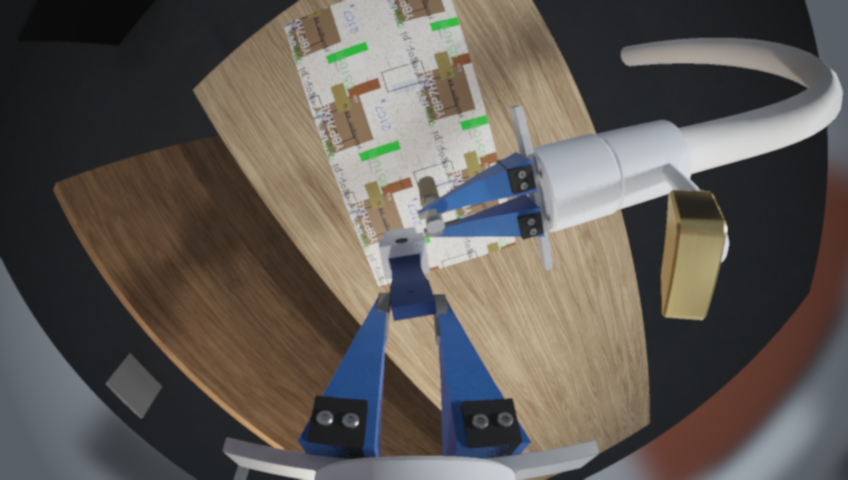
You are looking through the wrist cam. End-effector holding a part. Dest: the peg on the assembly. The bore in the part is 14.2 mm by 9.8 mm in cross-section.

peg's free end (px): x=435, y=226
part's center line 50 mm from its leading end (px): x=407, y=274
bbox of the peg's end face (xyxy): [426, 219, 444, 233]
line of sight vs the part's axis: 22°
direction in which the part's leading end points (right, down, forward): [-0.13, -0.37, 0.92]
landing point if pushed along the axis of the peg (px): x=401, y=238
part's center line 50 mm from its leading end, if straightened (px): x=399, y=276
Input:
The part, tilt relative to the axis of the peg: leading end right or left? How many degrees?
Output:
left, 5°
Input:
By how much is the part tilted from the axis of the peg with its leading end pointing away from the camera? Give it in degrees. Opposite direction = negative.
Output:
1
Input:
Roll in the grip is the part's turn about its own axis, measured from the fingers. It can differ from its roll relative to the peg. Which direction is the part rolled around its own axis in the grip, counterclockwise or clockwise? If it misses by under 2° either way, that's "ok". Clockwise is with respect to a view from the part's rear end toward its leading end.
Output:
counterclockwise
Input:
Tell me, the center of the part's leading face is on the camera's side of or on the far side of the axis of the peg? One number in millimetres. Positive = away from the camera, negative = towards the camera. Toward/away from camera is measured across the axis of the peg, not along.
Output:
7.4
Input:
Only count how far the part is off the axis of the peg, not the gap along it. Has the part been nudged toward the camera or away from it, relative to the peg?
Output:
Away from it
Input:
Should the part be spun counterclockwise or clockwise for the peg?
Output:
Counterclockwise
